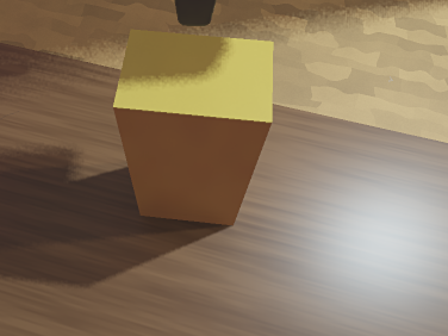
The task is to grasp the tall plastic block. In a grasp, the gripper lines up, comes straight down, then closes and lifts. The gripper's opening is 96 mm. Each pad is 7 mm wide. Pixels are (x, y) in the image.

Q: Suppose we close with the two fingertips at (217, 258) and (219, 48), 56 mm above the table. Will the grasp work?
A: Yes
